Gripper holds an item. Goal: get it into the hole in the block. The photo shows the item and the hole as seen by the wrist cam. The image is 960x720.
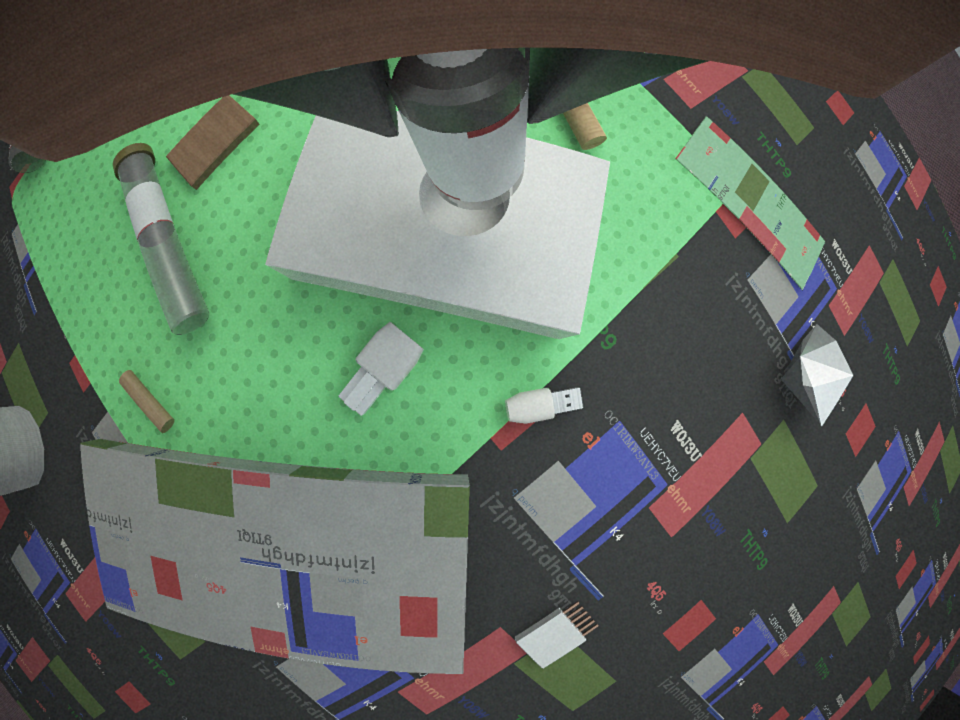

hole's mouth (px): (464, 193)
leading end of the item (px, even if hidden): (477, 169)
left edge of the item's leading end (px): (438, 167)
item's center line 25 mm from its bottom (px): (469, 128)
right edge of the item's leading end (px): (517, 172)
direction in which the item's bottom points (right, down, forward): [0.07, 0.00, 1.00]
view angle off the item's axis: 24.8°
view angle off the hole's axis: 22.2°
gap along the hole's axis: 26 mm
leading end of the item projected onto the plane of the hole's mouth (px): (472, 201)
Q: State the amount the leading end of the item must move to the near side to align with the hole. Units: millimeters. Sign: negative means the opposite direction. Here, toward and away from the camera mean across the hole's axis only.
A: -3
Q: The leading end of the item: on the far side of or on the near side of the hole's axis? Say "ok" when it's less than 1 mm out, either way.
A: near side
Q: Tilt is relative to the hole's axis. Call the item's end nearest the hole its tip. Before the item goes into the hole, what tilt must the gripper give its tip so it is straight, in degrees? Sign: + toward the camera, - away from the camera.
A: +1.6°
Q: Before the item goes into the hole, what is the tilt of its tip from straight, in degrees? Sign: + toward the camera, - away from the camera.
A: -1.6°
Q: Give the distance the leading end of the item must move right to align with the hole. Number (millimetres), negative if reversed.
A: -3
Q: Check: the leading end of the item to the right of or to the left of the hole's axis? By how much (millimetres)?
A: 3 mm right
